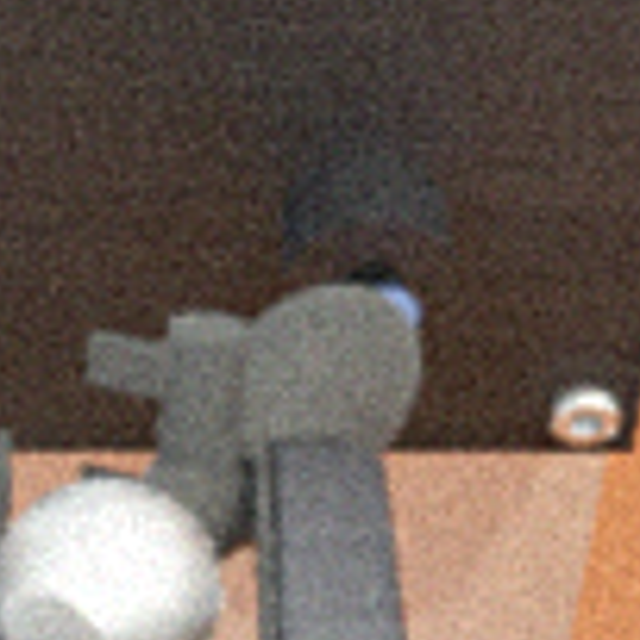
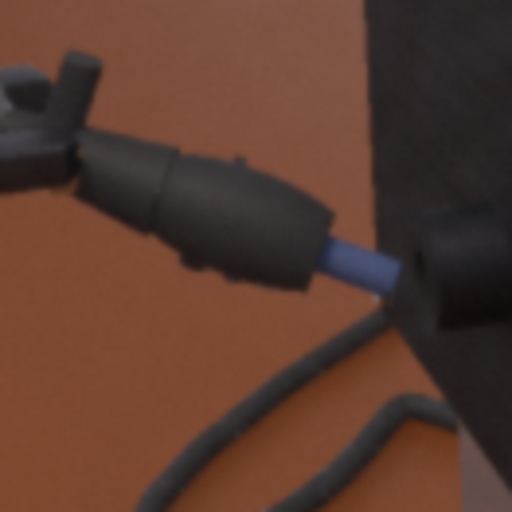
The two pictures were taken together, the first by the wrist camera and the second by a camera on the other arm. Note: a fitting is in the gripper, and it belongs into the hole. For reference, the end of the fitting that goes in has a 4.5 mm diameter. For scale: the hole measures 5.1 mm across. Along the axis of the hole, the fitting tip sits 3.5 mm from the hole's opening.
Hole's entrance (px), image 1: (371,286)
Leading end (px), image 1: (391,313)
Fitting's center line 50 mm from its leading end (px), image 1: (142,558)
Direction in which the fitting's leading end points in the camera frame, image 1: [0.39, -0.26, 0.88]
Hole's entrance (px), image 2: (420,272)
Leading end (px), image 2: (395,281)
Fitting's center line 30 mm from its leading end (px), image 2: (150,187)
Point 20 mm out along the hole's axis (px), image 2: (251,296)
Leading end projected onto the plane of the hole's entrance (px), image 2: (424,276)
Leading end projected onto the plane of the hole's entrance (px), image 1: (387,286)
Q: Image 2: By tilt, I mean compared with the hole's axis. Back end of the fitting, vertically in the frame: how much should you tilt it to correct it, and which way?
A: 29°, down
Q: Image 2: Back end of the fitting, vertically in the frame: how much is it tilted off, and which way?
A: 29°, up
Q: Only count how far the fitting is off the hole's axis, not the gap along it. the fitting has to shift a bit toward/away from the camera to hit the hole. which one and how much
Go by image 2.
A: away, 1.2 mm
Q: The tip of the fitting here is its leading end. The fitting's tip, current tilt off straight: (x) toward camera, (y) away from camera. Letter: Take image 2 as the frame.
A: x
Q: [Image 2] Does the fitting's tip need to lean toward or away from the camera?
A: It needs to lean away from the camera.
